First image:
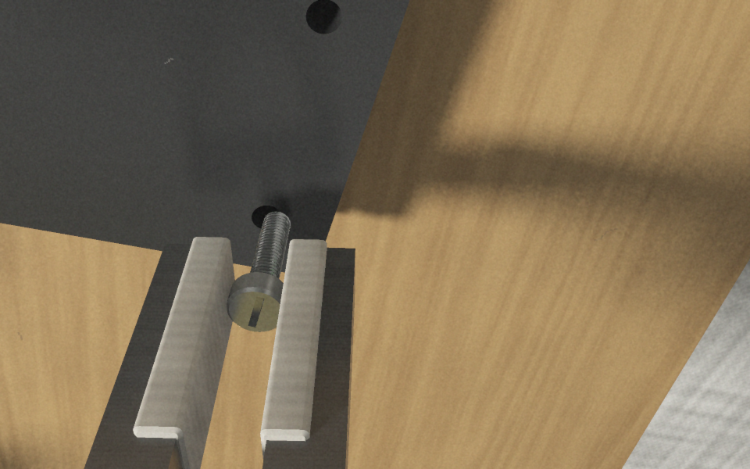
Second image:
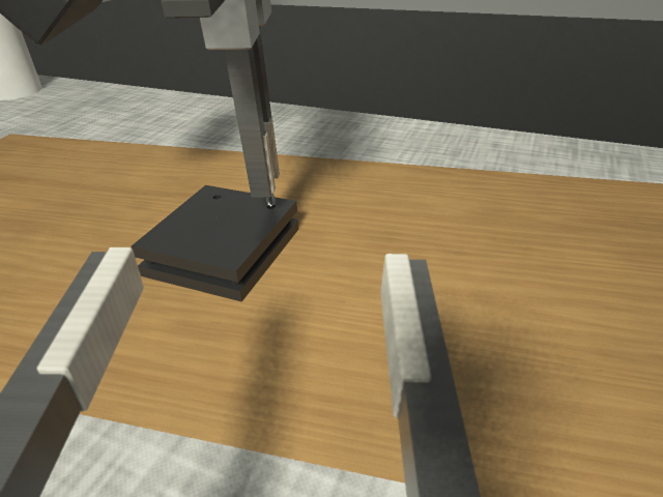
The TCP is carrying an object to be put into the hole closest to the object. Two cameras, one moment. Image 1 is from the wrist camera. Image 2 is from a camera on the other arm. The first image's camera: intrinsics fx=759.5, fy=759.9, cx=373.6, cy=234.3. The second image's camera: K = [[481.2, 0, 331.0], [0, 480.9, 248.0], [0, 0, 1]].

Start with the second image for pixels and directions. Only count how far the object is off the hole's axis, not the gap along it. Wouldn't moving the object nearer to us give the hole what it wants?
Yes
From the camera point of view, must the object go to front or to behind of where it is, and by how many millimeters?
To front, 1.9 mm
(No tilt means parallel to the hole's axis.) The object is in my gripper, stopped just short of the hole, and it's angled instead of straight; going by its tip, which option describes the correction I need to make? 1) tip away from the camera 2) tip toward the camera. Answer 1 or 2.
2
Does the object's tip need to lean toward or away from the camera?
It needs to lean toward the camera.
